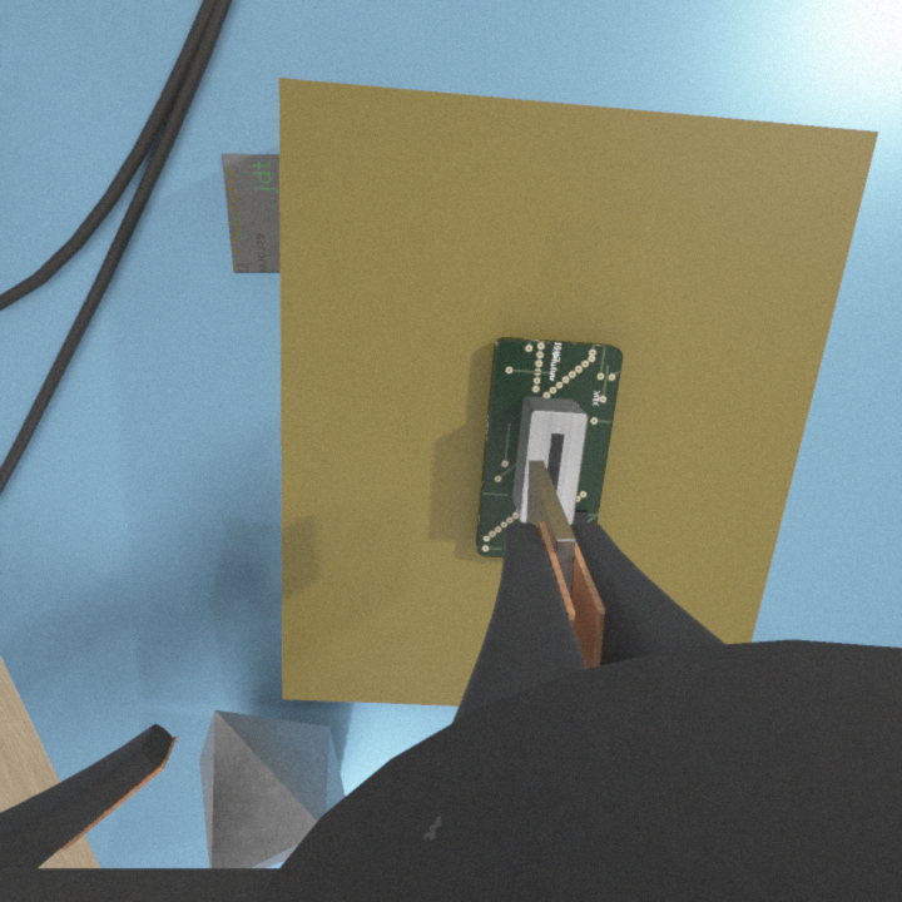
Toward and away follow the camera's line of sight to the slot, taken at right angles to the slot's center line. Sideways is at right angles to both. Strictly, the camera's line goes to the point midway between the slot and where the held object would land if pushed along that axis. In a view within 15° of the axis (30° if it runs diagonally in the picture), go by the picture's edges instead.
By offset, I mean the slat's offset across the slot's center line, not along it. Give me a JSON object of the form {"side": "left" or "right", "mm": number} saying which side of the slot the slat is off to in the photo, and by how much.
{"side": "left", "mm": 7.3}

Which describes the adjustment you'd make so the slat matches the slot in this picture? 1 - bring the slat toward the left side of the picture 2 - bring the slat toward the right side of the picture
2

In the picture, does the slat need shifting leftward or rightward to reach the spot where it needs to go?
It needs shifting rightward.

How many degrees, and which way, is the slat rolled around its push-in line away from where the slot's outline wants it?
4° counterclockwise.

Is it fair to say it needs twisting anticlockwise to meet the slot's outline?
No

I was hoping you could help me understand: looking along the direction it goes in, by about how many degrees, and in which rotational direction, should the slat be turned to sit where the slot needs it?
4° clockwise

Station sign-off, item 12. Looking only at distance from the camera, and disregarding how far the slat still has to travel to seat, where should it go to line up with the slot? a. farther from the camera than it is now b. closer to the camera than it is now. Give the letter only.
a
